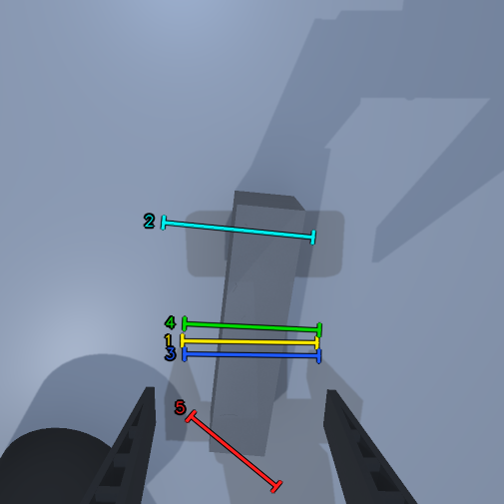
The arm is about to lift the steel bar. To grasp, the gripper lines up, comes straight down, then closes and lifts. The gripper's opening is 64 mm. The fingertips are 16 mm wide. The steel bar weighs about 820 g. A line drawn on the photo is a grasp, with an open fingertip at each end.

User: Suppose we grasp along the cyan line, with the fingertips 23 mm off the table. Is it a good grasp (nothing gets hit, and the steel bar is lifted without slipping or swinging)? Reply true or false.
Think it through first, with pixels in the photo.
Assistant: Open fingertips: (163, 222) and (313, 237)
Way in: clear.
The fingers overlap it by 8 mm from their tips.
Width at the pads: 29 mm
Once gripped, the pads press on it about 5° from head-on.
Weight: about 820 g
Center of mass: (250, 327), 50 mm horizontally from the middle of where it's gripped
That's more twist than the pads can resist.
Answer: false
